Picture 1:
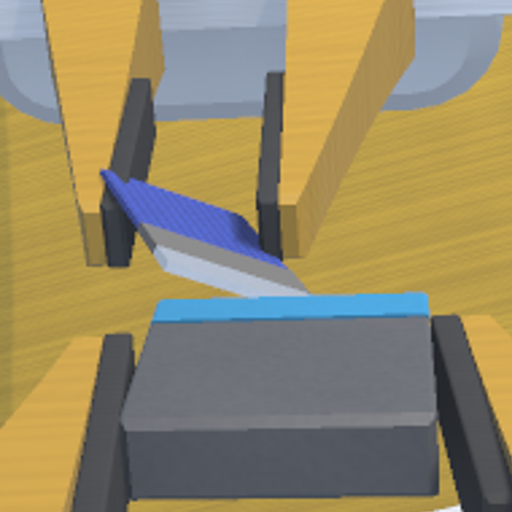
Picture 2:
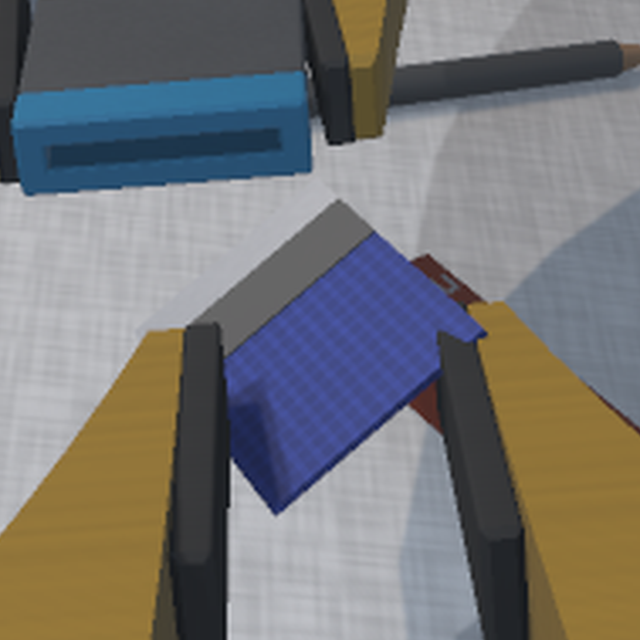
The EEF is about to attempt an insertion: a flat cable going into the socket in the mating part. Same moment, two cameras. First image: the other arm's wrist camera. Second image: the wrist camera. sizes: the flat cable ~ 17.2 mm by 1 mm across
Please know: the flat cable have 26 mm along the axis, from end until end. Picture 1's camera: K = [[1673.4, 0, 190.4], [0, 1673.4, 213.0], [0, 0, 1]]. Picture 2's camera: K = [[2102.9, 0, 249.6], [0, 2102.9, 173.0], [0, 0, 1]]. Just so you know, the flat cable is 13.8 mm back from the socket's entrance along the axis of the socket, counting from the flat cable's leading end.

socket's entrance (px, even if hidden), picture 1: (293, 330)
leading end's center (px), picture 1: (247, 291)
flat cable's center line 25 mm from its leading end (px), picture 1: (174, 197)
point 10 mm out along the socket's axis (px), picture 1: (298, 287)
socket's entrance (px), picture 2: (162, 150)
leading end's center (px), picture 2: (228, 258)
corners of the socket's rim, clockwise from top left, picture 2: (44, 148), (279, 130), (281, 152), (47, 170)
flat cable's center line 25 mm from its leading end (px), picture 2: (375, 416)
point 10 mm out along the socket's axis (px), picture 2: (158, 216)
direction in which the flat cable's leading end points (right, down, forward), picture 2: [-0.37, -0.36, 0.86]
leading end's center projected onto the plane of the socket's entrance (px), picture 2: (229, 165)
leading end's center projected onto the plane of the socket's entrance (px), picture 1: (235, 351)

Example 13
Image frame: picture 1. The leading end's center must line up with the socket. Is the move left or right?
right

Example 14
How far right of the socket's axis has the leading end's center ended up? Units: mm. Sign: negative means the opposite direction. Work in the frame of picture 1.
-4.6

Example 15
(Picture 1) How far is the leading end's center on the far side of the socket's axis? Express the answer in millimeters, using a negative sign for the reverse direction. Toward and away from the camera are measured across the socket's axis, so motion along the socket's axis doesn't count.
2.7

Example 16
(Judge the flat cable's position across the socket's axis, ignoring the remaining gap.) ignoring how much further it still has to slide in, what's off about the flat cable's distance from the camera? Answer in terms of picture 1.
it's too far

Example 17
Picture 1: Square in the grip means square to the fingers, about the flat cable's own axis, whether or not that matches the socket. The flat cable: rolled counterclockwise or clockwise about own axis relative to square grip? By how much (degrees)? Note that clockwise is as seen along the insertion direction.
counterclockwise, 29°

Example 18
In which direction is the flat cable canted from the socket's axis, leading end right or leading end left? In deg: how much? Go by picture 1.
right, 23°

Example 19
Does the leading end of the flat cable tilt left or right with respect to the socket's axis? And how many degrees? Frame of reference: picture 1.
right, 23°

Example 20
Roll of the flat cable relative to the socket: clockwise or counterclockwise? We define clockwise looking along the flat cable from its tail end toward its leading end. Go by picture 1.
counterclockwise

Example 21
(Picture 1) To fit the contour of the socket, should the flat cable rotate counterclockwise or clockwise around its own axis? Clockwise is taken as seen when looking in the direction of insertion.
clockwise

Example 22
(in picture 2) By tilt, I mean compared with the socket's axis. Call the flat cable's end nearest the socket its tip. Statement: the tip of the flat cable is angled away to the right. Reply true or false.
false

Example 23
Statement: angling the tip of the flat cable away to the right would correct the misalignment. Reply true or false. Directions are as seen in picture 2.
true
